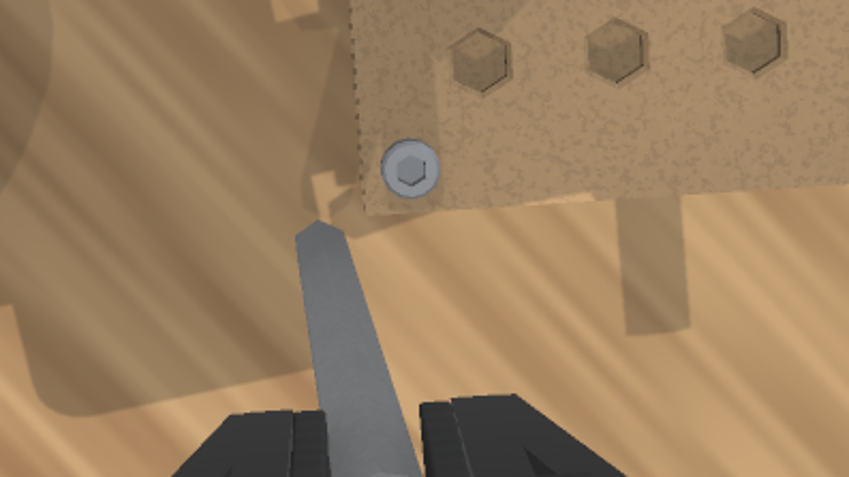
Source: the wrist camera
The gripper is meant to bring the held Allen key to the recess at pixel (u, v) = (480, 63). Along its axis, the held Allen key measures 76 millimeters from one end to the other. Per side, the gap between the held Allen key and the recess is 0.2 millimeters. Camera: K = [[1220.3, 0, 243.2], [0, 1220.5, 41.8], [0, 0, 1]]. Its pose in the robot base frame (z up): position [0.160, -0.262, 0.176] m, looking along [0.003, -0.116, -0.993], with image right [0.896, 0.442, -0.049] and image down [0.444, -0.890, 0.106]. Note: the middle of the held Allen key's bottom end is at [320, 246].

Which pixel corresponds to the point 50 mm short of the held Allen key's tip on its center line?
[357, 405]

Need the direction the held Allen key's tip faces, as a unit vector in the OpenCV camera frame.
[0.01, -0.08, 1.00]

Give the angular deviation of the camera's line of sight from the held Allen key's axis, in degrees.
14 degrees

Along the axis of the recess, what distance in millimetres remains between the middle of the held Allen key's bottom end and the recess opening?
Hard to tell when looking along the axis: roughly 0 to 6 mm. A look from the side would settle it.

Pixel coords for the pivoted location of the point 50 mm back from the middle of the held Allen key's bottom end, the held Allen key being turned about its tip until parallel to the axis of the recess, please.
[329, 420]

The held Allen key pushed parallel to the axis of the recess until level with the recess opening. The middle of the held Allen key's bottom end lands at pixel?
[320, 245]

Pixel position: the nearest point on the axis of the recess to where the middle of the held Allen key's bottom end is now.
[480, 63]

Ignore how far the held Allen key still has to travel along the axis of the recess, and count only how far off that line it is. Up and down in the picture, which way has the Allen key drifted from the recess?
Down

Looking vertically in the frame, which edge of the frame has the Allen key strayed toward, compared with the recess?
The bottom edge

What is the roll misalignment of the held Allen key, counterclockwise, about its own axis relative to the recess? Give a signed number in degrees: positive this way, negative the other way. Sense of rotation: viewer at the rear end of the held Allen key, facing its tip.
1

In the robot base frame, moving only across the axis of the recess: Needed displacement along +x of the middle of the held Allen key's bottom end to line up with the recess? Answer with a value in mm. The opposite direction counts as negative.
6.8

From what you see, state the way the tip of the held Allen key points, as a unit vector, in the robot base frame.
[-0.03, -0.04, -1.00]

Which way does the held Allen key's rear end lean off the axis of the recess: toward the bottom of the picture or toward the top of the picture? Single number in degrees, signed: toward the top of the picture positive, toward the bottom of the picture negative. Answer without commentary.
1

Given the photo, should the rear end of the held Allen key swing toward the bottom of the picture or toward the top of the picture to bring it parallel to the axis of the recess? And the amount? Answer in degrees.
Down, 1 degree

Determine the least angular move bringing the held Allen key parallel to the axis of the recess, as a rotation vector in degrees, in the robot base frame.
[2, -2, 0]

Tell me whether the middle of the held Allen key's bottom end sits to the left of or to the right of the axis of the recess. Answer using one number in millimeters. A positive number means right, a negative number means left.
-18.4

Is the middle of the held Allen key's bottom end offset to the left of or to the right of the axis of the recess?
Left
